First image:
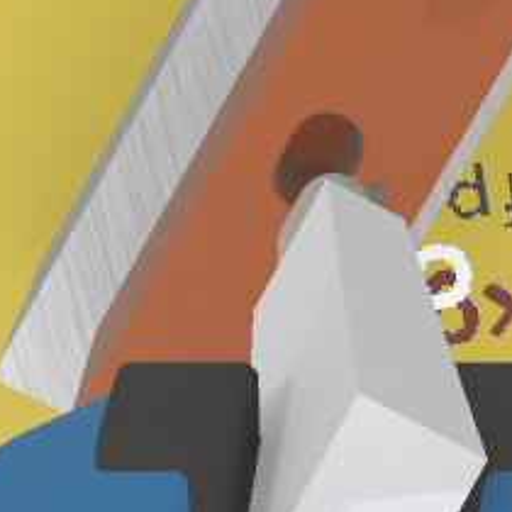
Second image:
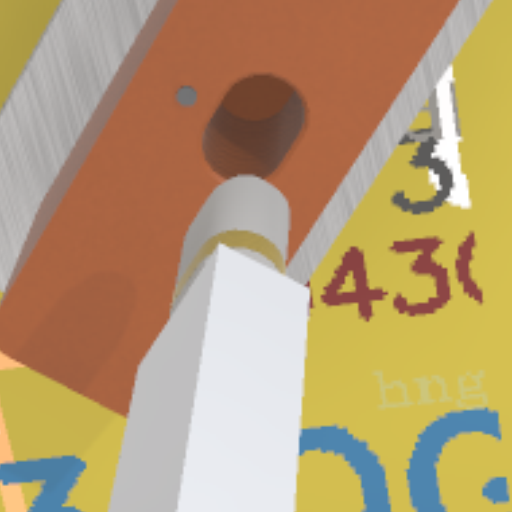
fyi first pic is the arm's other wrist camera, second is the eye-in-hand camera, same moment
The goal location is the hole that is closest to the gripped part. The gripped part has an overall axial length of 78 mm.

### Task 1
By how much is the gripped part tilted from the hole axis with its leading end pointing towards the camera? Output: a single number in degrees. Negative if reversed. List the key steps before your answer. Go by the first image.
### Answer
If it were straight, the gripped part would be seen about 19° from end-on
It's seen about 13° from end-on
Its tail end leans 19 - 13 = 6° towards the camera, so its leading end points away from the camera
So: -6
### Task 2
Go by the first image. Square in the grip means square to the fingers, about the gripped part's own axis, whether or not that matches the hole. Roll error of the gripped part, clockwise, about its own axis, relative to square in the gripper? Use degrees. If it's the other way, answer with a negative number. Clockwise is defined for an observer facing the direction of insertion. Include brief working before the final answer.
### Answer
Across its leading end, its midline runs from [300, 207] to [347, 232]
Square in the fingers, that would run from [296, 220] to [350, 219]
So it's rolled about 29° clockwise
So: 29
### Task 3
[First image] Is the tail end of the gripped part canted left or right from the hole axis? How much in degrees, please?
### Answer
right, 1°
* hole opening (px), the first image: [319, 163]
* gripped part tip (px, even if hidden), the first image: [323, 219]
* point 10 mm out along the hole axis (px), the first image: [320, 191]
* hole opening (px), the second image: [252, 131]
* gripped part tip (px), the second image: [239, 213]
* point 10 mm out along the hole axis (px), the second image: [246, 169]
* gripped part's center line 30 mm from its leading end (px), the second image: [210, 415]
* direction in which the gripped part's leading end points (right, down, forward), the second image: [0.07, -0.48, 0.88]
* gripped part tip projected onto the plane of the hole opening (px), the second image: [251, 133]
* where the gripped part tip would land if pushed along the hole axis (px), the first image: [320, 162]
